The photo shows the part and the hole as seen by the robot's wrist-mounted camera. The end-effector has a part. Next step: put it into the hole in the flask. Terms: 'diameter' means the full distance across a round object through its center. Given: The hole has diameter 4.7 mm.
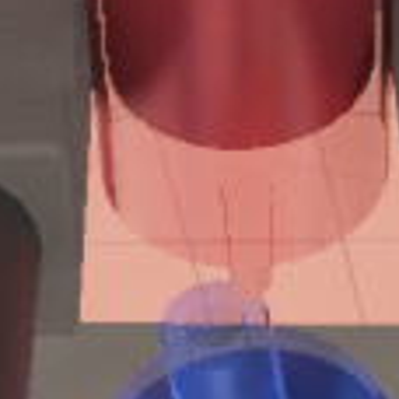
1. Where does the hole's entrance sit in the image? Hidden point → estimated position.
(214, 324)
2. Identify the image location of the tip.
(250, 282)
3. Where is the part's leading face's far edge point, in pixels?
(247, 267)
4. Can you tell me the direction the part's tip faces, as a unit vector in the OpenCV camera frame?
[0.02, 0.79, 0.61]
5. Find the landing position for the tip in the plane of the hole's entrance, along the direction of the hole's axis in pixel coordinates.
(257, 318)
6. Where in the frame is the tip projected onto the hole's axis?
(206, 288)
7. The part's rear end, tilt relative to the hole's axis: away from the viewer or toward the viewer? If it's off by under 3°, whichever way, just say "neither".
neither
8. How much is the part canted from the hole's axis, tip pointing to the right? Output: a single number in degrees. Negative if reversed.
-6
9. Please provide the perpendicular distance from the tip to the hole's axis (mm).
3.4 mm
